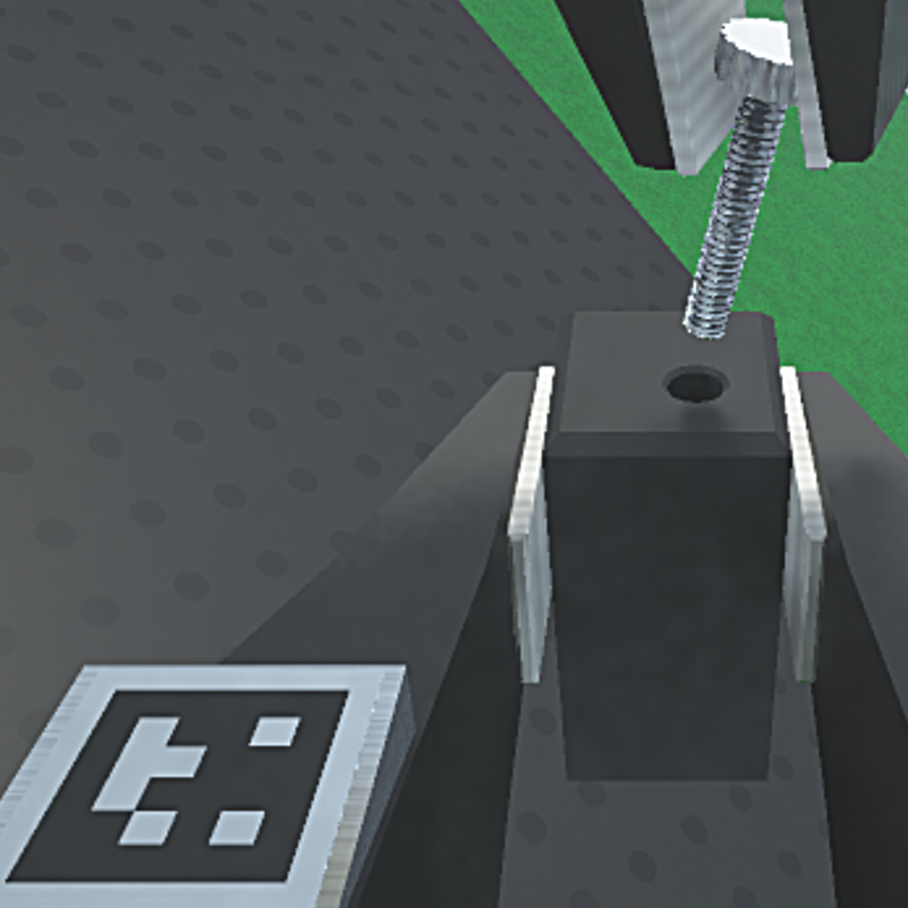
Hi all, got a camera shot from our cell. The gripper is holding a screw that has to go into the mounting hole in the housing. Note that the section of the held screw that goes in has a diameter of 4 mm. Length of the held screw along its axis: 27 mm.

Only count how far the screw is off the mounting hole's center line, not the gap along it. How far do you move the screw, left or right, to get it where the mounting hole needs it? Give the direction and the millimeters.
1 mm left
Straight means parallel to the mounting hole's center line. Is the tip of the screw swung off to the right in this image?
No.
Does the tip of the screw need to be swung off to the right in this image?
Yes.
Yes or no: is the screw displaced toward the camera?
Yes
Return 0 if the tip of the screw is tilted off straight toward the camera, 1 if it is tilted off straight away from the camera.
1
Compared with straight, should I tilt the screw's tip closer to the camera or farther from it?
Closer to the camera.
